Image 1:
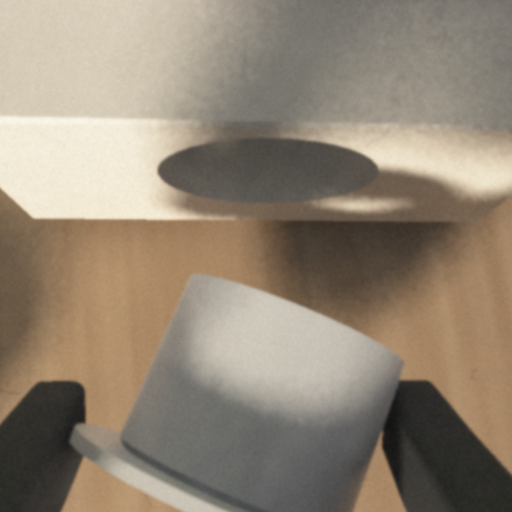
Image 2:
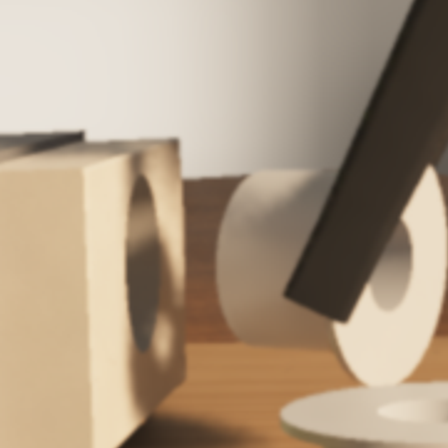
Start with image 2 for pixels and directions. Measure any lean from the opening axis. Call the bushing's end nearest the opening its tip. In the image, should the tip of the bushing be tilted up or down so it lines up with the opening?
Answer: down
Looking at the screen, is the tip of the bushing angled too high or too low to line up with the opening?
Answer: Too high
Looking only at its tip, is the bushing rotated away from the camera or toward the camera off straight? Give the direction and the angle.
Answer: Away from the camera, 22°
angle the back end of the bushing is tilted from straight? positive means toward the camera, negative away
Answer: +22°
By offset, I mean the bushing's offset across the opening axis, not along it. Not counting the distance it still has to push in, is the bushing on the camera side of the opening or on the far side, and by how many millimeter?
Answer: On the far side, 4.4 mm.
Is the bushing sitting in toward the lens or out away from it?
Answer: out
